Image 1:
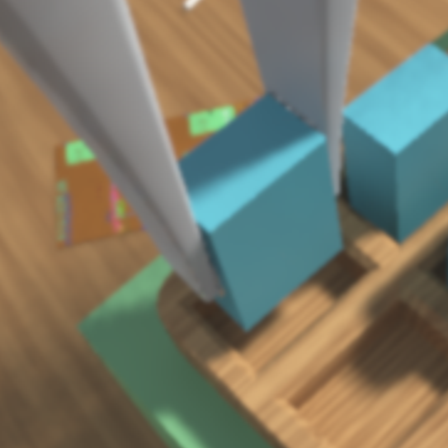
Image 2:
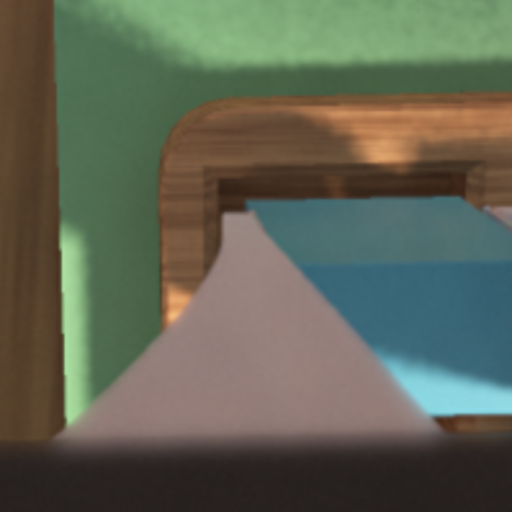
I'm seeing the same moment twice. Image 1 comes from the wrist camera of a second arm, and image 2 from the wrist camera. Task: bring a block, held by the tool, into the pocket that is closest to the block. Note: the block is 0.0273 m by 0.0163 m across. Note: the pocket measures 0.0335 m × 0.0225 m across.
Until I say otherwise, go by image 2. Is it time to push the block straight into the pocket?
Yes. It's lined up and straight, so push it straight in.

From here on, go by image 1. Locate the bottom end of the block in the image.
x=270, y=265

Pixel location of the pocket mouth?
x=278, y=284

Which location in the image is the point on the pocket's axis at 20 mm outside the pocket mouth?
x=264, y=236

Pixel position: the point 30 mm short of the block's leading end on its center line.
x=246, y=184

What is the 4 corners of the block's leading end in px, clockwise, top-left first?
x=197, y=283, x=291, y=204, x=342, y=248, x=247, y=331

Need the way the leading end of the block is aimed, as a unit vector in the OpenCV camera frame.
[0.04, 0.50, 0.87]

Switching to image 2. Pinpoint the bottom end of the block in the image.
x=351, y=261

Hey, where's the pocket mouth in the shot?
x=342, y=261

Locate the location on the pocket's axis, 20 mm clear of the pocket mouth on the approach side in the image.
x=369, y=297

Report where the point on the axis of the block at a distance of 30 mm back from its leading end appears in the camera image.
x=396, y=320

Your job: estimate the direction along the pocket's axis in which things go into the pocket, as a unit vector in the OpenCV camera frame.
[0.00, -0.23, 0.97]

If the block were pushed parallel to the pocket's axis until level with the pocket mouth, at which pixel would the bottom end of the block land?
x=343, y=250

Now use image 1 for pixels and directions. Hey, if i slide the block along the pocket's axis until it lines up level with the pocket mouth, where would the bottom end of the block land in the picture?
x=274, y=280

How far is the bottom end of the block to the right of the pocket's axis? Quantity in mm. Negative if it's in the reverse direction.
-0.6
